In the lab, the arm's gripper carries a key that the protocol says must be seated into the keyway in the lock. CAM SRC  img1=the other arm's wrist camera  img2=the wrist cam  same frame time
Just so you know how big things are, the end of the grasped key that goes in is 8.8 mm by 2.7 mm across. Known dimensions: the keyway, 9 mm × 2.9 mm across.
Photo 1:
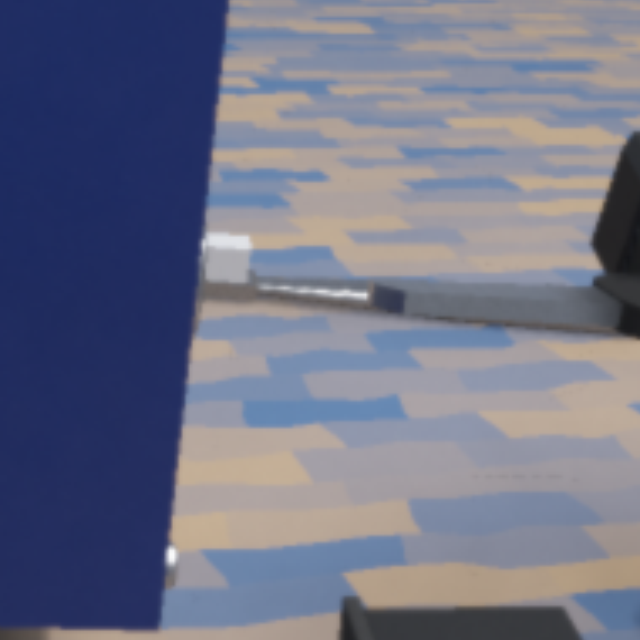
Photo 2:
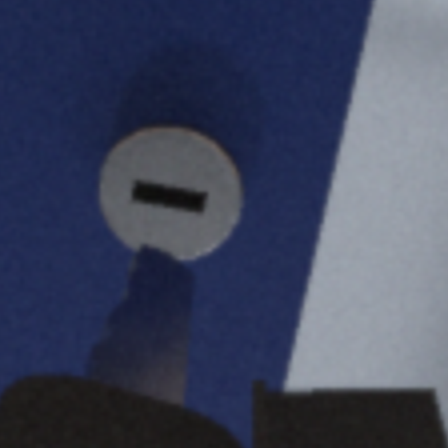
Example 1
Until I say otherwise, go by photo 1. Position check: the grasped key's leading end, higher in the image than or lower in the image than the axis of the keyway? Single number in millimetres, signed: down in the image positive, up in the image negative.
+2.0
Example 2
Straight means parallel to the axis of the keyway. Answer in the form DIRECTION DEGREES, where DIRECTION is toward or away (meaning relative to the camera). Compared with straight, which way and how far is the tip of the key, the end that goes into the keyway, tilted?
away 2
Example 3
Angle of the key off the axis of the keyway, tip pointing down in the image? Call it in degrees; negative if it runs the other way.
-1
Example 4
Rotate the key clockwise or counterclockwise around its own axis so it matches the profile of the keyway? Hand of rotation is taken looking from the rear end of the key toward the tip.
counterclockwise
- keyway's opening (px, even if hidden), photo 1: [194, 266]
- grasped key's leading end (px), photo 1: [370, 292]
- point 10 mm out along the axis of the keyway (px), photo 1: [281, 270]
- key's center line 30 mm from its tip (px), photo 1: [625, 307]
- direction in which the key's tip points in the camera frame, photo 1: [-1.00, -0.06, -0.02]
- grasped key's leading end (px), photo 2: [152, 258]
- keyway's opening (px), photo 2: [169, 196]
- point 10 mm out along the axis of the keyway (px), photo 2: [160, 232]
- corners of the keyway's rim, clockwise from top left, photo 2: [134, 179], [207, 192], [203, 214], [130, 200]
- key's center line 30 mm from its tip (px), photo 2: [126, 425]
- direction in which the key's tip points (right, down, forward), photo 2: [-0.01, -0.43, 0.90]
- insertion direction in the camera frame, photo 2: [0.04, -0.42, 0.91]
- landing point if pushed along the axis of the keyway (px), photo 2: [172, 180]
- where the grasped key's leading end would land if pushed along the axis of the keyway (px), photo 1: [193, 284]
